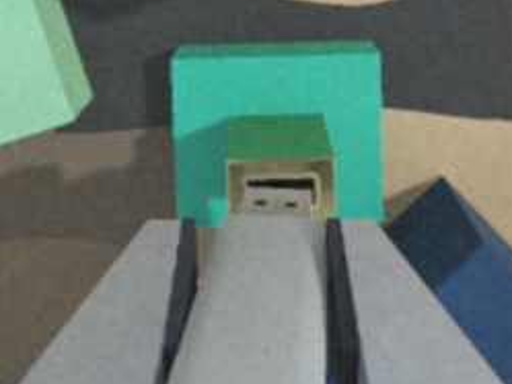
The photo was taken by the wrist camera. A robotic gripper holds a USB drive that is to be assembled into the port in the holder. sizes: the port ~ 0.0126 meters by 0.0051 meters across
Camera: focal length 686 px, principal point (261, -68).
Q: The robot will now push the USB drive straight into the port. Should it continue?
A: Not yet. Swing the USB drive's rear end 6.3° right and 2.2° toward the camera, pivoting on its leading end. Move the USB drive 1 mm right. Then push it straight in.
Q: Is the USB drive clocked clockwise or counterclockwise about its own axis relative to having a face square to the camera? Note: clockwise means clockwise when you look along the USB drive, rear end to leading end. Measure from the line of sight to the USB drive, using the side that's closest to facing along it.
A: Counterclockwise
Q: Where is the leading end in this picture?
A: (278, 199)
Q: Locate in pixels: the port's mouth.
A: (281, 192)
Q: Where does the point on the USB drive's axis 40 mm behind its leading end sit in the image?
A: (251, 361)
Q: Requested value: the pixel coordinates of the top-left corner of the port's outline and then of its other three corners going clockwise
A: (246, 179), (315, 177), (316, 204), (247, 206)
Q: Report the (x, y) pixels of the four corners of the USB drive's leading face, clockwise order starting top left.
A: (245, 186), (311, 189), (311, 213), (245, 210)
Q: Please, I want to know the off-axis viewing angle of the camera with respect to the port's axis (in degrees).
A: 24.5°
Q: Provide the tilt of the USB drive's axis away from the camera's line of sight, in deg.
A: 27.9°
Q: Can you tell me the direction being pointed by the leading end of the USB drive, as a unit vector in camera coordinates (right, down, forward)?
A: [0.11, -0.11, 0.99]
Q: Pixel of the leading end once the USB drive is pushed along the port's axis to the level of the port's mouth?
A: (278, 194)
